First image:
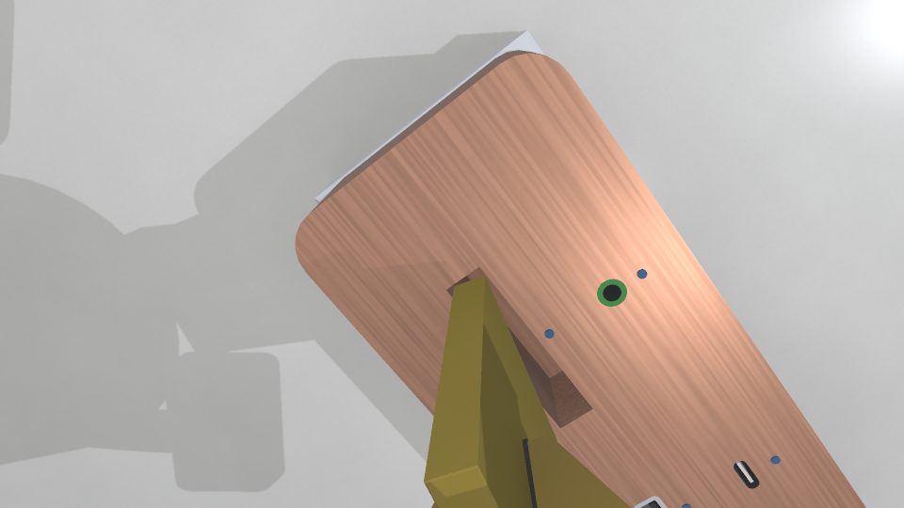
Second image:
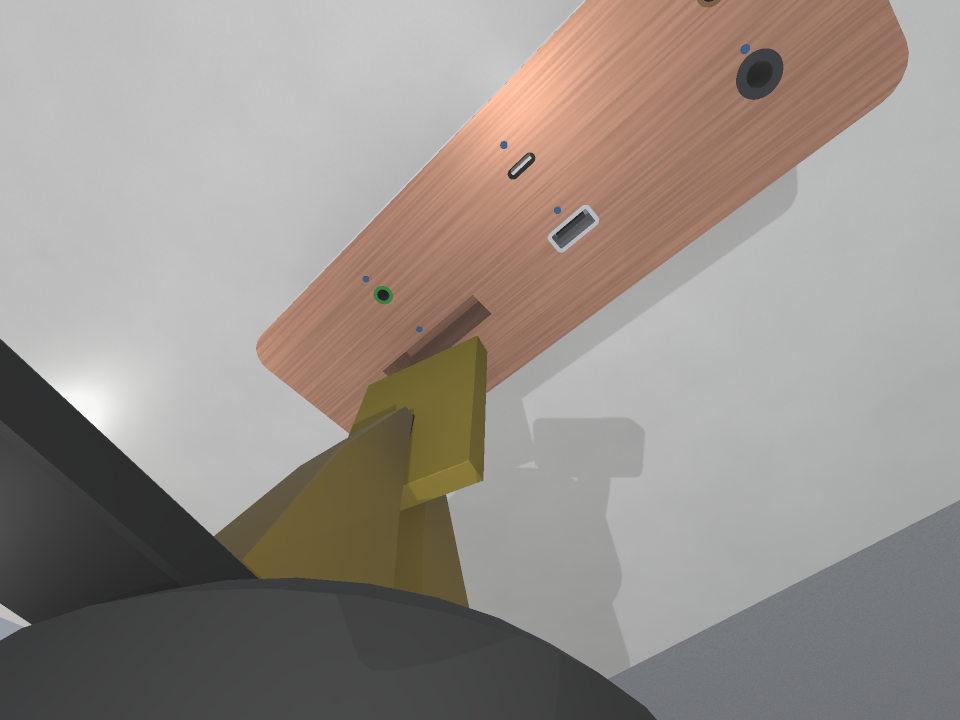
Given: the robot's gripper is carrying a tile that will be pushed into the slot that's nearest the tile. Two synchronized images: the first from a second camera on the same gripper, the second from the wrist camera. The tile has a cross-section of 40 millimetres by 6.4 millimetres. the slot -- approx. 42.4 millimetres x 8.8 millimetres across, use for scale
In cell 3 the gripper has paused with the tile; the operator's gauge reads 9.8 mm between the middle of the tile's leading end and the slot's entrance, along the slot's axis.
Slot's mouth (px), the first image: (521, 351)
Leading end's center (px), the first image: (507, 365)
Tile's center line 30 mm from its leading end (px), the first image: (511, 465)
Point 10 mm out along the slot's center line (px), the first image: (525, 374)
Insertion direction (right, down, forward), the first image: [0.04, -0.33, 0.94]
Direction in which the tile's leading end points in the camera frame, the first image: [0.06, -0.34, 0.94]
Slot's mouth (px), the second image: (434, 343)
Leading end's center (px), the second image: (426, 368)
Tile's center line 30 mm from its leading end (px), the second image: (412, 429)
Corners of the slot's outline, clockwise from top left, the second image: (382, 371), (472, 294), (491, 314), (401, 387)
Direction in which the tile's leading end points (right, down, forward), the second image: [0.03, -0.51, 0.86]
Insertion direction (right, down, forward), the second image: [0.05, -0.49, 0.87]
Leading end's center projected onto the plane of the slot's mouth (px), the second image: (430, 353)
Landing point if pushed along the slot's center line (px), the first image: (505, 343)

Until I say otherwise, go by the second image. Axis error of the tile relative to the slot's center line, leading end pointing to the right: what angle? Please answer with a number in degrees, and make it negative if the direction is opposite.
-1

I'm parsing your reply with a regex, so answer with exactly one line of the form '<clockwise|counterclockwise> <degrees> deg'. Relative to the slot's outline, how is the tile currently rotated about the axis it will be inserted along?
clockwise 14 deg

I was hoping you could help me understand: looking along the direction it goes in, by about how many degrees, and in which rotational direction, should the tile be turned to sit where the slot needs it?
14° counterclockwise

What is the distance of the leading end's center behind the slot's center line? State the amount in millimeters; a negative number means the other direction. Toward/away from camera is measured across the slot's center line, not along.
4

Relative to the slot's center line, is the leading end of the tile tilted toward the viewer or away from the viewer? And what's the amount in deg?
Toward, 1°
